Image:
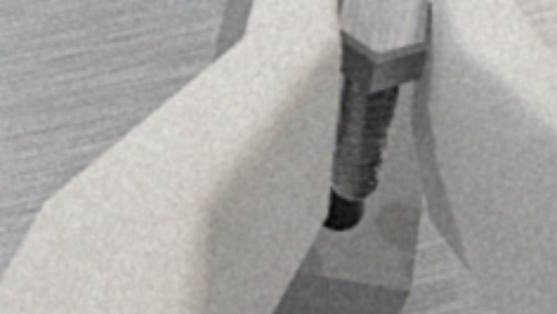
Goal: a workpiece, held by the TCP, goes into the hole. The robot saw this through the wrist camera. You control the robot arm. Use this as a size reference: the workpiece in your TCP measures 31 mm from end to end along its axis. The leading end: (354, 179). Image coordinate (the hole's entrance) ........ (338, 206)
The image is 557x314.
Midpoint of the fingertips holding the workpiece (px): (372, 41)
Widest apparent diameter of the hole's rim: 54 px
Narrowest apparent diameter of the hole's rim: 49 px
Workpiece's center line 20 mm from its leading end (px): (372, 78)
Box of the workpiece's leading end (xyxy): [329, 157, 379, 200]
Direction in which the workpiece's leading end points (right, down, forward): [-0.06, 0.63, 0.78]
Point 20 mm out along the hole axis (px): (355, 137)
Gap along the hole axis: 6.8 mm
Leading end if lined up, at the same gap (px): (343, 184)
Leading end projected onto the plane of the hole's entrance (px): (348, 200)
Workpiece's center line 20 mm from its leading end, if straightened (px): (373, 103)

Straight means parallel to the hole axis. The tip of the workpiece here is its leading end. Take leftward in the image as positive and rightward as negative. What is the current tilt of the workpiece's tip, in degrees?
-2°

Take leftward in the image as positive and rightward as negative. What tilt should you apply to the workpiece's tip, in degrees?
2°

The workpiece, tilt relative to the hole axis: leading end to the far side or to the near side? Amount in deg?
Near side, 8°

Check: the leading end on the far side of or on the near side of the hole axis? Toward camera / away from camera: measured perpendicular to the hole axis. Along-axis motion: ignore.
Far side

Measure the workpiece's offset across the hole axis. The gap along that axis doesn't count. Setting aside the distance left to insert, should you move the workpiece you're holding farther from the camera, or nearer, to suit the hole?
Nearer
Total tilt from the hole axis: 8°
